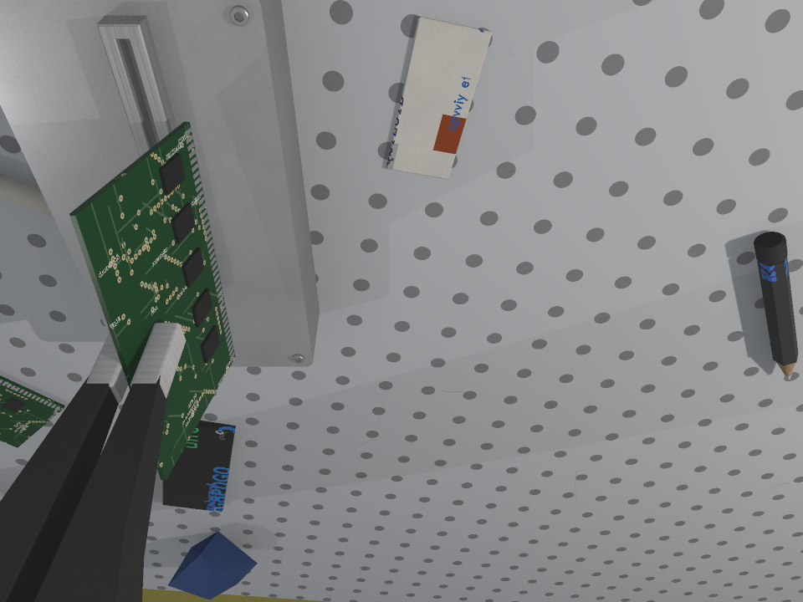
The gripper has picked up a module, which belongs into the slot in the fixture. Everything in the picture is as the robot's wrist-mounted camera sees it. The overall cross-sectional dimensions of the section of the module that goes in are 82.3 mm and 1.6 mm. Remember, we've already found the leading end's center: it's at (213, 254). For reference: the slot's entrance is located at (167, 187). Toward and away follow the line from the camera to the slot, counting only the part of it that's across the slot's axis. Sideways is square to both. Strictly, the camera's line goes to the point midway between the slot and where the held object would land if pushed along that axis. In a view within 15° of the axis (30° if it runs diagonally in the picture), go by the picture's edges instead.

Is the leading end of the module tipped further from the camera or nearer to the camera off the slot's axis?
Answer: Further
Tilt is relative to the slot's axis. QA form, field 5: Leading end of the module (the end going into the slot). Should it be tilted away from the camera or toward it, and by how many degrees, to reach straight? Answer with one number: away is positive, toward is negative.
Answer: -2°
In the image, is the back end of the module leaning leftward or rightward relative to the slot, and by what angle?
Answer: Leftward, 12°
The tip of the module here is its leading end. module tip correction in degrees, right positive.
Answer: -12
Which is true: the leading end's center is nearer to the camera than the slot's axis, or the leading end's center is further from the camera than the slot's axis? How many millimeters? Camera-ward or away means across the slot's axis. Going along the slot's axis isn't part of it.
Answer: Further, 11.8 mm
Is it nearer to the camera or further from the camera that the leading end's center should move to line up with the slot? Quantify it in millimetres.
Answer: Nearer, 11.8 mm
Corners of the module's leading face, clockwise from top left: (185, 128), (191, 128), (234, 352), (230, 352)
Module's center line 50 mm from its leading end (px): (129, 364)
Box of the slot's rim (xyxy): [115, 41, 204, 292]
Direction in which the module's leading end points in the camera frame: [0.16, -0.58, 0.80]
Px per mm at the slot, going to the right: 3.8
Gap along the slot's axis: 6.6 mm
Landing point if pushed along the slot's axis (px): (218, 240)
